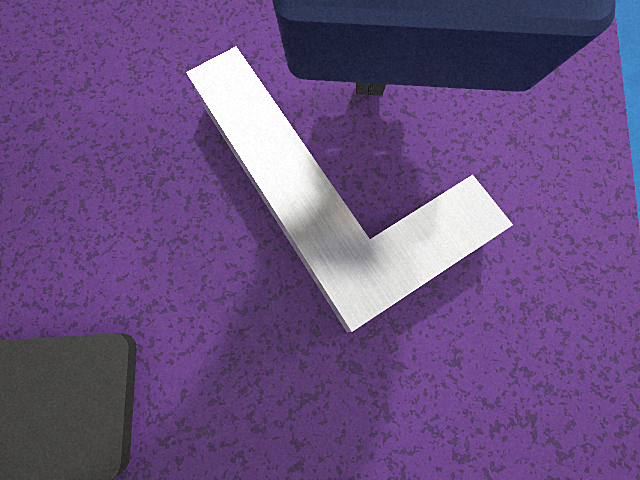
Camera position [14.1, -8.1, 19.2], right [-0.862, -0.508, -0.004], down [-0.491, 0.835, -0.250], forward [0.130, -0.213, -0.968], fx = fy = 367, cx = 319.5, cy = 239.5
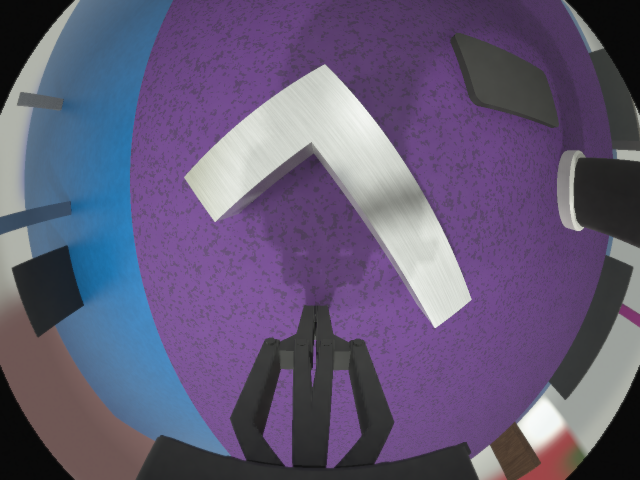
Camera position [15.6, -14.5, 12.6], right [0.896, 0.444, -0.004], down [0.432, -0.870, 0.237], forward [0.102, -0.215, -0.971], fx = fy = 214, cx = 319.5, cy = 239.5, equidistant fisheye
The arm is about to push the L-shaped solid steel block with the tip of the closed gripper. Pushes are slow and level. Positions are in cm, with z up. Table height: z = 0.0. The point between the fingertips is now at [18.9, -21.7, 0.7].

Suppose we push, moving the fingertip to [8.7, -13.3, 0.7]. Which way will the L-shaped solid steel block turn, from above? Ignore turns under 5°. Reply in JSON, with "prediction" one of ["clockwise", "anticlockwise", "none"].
{"prediction": "clockwise"}

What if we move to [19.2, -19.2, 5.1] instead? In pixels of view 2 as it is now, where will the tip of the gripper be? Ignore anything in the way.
[346, 330]

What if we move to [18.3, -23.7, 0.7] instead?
[295, 331]
